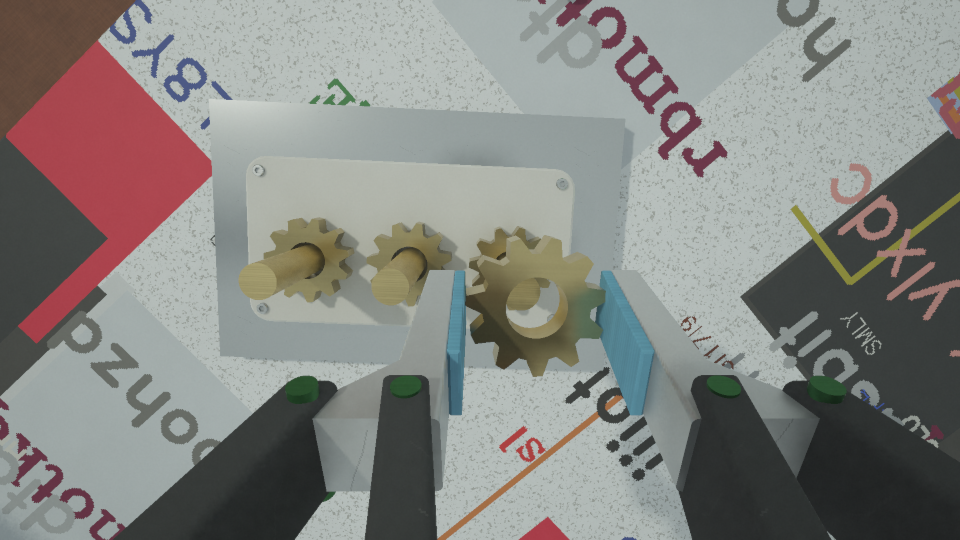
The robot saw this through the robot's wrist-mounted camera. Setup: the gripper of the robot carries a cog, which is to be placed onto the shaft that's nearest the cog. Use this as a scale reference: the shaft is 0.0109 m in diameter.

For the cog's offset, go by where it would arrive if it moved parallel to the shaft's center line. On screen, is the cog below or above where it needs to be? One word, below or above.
above
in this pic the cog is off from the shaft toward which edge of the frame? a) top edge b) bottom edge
a
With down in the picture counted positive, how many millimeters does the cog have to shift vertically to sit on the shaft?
3.5 mm
